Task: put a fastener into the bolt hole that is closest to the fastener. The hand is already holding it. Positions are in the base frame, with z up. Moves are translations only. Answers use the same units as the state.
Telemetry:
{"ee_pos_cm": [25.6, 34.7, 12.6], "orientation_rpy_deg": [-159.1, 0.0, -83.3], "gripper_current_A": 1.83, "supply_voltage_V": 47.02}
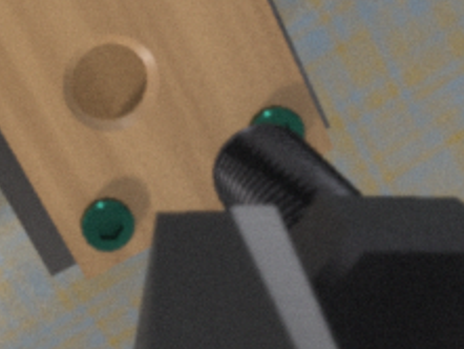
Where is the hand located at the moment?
[25.6, 34.7, 12.6]
